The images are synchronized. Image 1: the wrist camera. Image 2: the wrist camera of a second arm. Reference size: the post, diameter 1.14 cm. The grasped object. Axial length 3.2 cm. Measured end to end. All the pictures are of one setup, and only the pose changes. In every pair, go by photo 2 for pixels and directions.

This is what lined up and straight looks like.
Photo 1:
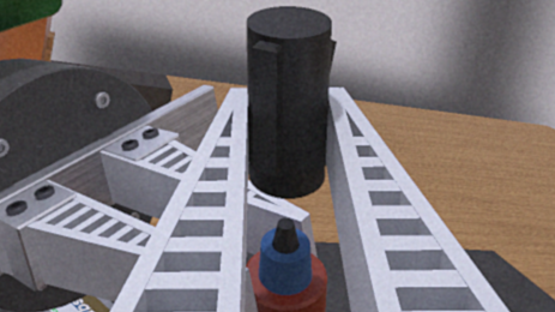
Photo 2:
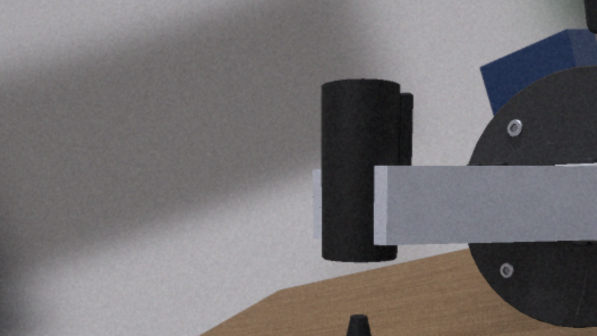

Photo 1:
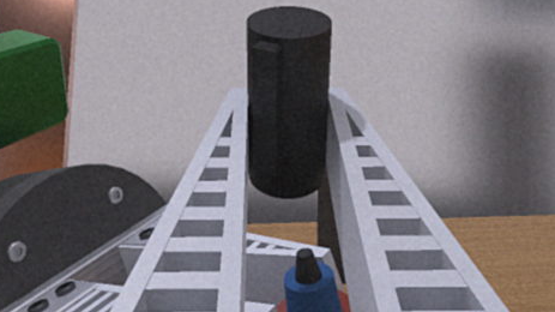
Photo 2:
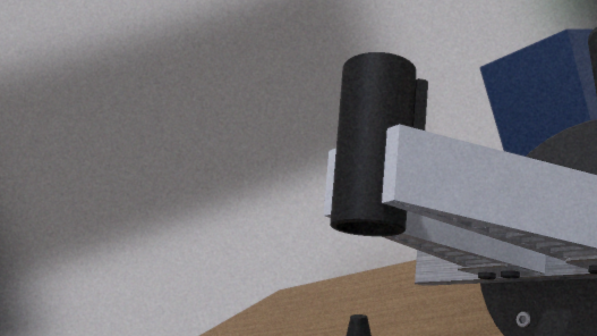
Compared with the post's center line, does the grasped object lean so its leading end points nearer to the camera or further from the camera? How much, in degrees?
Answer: 15° nearer
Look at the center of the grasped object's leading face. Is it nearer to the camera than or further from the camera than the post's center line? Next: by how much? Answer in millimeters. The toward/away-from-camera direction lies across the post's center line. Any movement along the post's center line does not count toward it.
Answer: 0.2 mm further
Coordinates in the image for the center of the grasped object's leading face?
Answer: (367, 229)

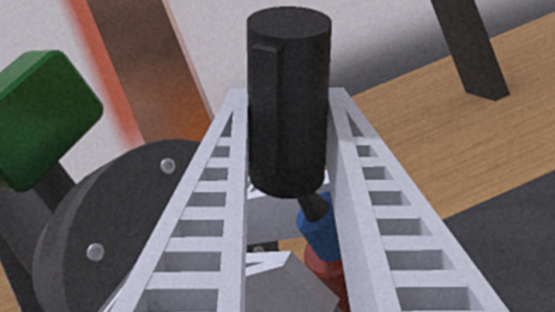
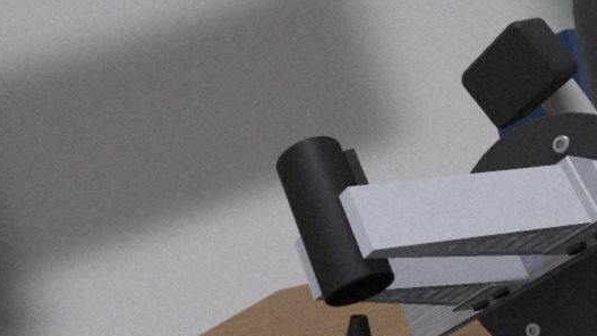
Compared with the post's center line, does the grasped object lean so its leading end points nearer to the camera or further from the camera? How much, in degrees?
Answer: 28° nearer
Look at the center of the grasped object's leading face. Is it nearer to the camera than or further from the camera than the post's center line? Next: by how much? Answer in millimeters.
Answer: 0.3 mm nearer
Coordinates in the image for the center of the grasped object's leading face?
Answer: (360, 291)

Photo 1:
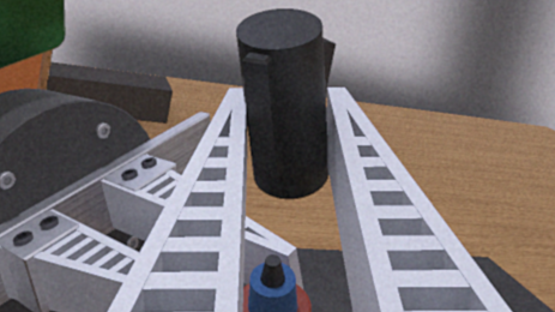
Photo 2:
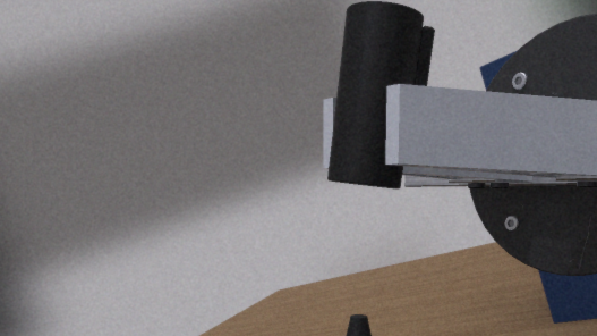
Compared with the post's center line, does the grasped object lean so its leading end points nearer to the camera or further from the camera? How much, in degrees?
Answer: 0°
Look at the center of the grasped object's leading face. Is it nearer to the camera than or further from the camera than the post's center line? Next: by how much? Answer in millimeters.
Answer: 5.3 mm further
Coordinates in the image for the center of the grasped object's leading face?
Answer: (363, 185)

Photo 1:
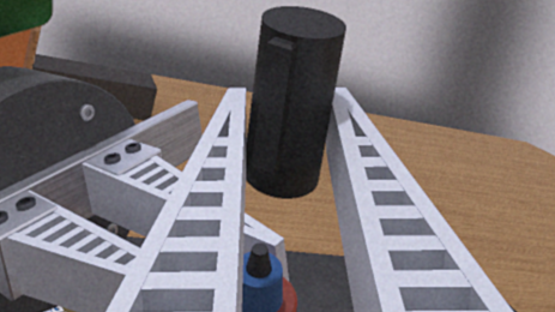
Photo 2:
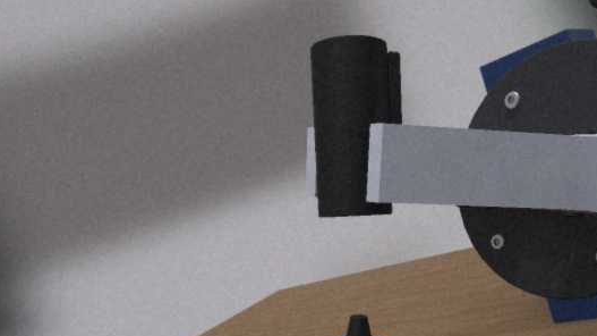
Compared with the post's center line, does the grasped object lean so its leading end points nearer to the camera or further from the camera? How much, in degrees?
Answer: 2° nearer
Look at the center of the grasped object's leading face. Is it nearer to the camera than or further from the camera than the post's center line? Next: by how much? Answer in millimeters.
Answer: 3.3 mm further
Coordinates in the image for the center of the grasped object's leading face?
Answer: (355, 216)
